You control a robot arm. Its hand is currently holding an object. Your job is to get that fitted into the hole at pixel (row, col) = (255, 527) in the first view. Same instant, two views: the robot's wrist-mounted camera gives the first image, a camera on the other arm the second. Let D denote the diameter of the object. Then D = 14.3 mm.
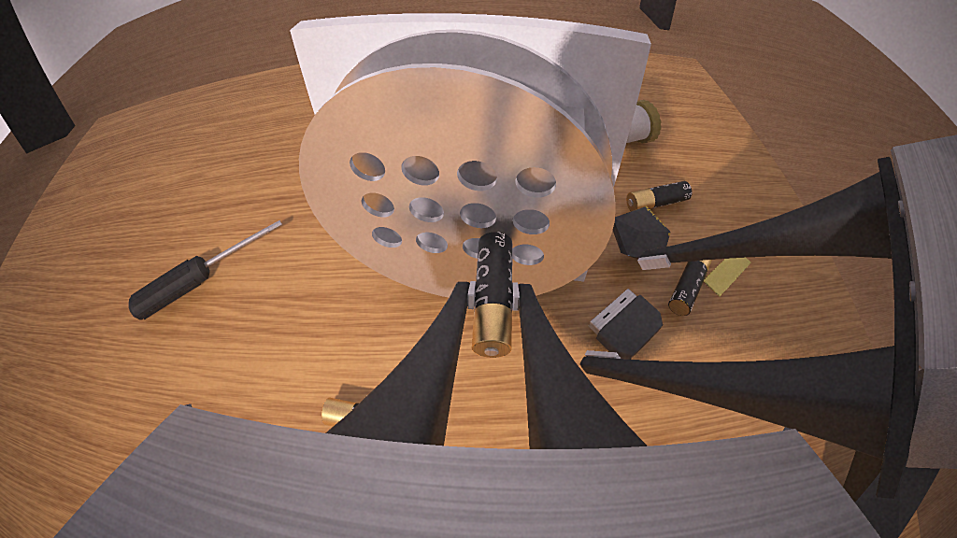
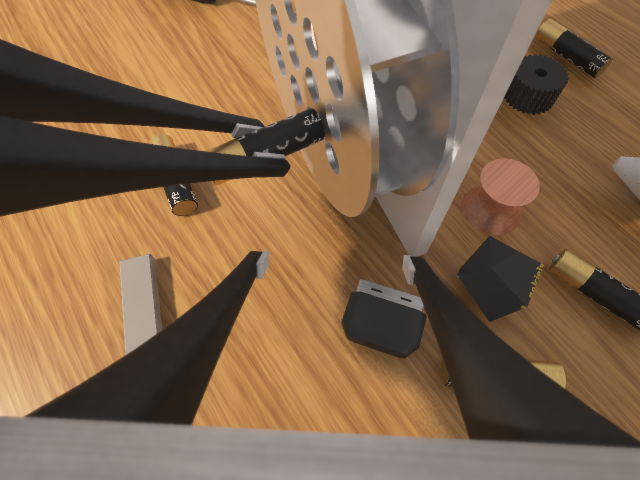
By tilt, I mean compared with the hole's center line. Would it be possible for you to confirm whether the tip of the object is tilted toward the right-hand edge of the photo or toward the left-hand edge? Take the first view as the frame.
It is tilted toward the left-hand edge.

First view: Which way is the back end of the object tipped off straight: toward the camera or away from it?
The back end is tipped toward the camera.

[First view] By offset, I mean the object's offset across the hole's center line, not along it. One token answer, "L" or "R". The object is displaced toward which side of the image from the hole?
L

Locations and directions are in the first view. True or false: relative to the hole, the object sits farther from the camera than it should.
False

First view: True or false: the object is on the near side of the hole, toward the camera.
True
